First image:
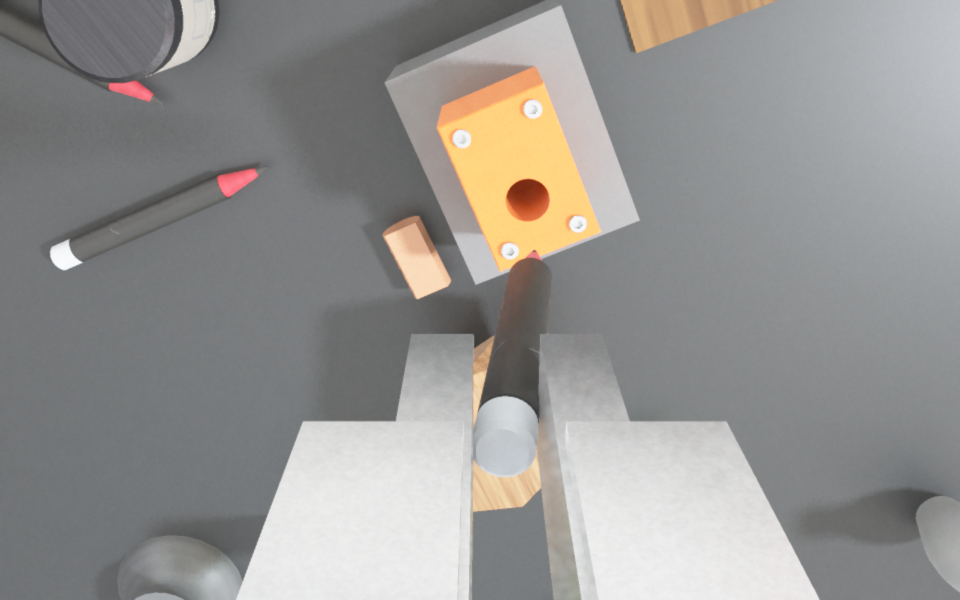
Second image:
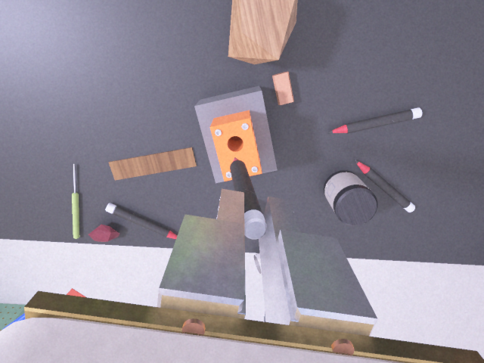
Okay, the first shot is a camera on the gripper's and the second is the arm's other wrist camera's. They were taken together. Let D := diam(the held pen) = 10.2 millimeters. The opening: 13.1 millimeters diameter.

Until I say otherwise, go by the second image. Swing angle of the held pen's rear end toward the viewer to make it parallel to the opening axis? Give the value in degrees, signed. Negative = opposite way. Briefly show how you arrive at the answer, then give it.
If it were straight, the held pen would be seen about 18° from end-on
It's seen about 19° from end-on
Its rear end leans 19 - 18 = 1° away from the viewer, so its leading end points toward the viewer
Answer: 1
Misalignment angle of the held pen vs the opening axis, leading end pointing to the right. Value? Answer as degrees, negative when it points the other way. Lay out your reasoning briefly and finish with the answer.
Leading end at [235, 158]
50 mm back along its center line: [243, 187]
If it were straight, that would be at [233, 186]
The difference has a component of 10.2 px to the right
At about 1.86 px/mm, that's 10.2 / 1.86 = 5.5 mm
Its rear end leans asin(5.5 / 50) = 6° that way, so its leading end points to the left
Answer: -6
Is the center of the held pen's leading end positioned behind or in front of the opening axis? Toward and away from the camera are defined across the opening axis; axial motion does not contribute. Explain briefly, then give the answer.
The second image: leading end at [235, 158], opening at [235, 144]
The first image: leading end at [534, 251], opening at [527, 200]
Let g be the gap along the axis, d the offset away from the second image's camera, and s the offset to the right in the second image
s ≈ 0.6 mm
In the second image it looks 9.6 mm out along the axis: 0.26 g + 0.97 d = 9.6
In the first image it looks 12.9 mm out along the axis: 0.27 g - 0.96 d - 0.1 s = 12.9
Solving: g = 42.6 mm, d = -1.5 mm
Answer: in front
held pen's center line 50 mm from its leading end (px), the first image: [521, 333]
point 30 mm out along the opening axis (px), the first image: [533, 230]
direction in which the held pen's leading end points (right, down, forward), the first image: [0.11, -0.38, 0.92]
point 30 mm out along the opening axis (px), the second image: [234, 154]
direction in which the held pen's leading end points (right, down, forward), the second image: [-0.11, -0.38, 0.92]
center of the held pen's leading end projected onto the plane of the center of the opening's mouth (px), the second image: [236, 142]
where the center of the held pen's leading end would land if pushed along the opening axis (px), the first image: [526, 205]
